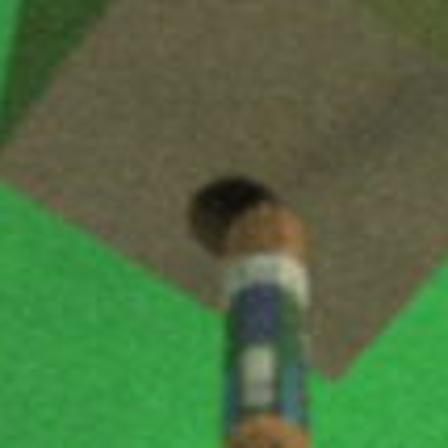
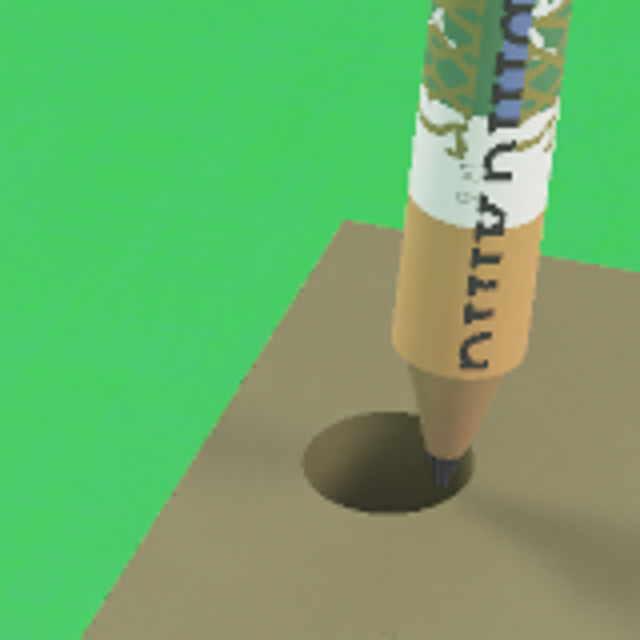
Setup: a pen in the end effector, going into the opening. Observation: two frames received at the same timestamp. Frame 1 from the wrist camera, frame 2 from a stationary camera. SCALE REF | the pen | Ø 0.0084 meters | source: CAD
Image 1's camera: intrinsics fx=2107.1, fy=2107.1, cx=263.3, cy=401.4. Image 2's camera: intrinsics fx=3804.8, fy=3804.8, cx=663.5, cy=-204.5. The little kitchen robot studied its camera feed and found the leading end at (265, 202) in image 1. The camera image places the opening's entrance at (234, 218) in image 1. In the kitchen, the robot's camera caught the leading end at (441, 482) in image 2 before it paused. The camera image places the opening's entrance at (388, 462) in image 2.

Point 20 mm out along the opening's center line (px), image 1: (232, 312)
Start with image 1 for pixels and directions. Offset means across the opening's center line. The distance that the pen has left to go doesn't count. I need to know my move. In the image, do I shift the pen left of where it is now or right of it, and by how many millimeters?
Left of it, 4 mm
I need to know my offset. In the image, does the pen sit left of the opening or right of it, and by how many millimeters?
Right of it, 4 mm
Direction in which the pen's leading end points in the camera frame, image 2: [-0.13, 0.91, 0.40]
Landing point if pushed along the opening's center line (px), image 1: (265, 200)
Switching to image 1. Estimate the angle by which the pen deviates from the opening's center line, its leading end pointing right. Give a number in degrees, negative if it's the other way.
0.2
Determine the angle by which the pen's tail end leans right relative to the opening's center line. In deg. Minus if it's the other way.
-0.2
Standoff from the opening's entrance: 0 mm
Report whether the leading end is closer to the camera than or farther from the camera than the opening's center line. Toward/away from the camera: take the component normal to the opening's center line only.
Closer
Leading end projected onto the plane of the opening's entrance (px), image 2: (441, 487)
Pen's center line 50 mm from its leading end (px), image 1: (264, 424)
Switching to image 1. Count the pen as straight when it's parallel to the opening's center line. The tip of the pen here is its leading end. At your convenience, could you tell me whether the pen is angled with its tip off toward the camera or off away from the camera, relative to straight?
Away
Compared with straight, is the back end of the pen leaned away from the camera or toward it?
Toward the camera
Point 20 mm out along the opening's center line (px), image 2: (392, 195)
